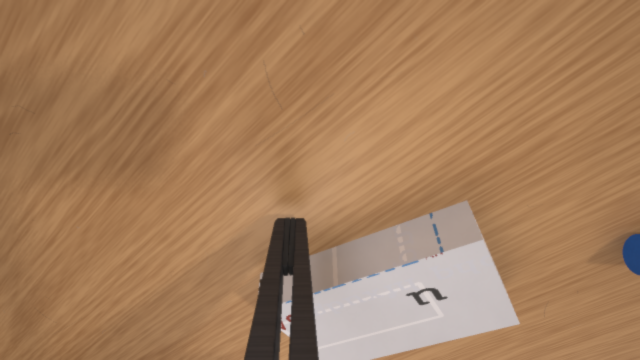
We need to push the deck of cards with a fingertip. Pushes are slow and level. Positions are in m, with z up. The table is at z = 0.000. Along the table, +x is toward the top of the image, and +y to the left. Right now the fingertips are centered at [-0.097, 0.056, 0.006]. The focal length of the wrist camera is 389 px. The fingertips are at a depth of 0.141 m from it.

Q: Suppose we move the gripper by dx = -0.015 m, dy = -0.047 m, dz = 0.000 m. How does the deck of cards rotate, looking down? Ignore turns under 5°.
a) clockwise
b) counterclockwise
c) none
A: a
